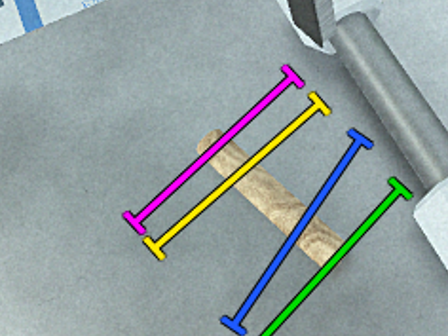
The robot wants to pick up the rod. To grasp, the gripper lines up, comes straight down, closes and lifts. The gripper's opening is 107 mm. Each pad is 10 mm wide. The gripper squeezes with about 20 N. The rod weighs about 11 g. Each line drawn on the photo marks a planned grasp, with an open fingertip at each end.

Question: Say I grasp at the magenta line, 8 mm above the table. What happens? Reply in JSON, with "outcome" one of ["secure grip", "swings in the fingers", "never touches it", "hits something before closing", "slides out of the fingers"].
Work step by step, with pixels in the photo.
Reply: Open fingertips: [134, 222] and [292, 76]
Way in: clear.
The fingers overlap it by 8 mm from their tips.
Width at the pads: 15 mm
Once gripped, the pads press on it head-on.
Weight: about 11 g
Center of mass: [271, 198], 42 mm horizontally from the middle of where it's gripped
The pads can hold that.
Answer: {"outcome": "secure grip"}
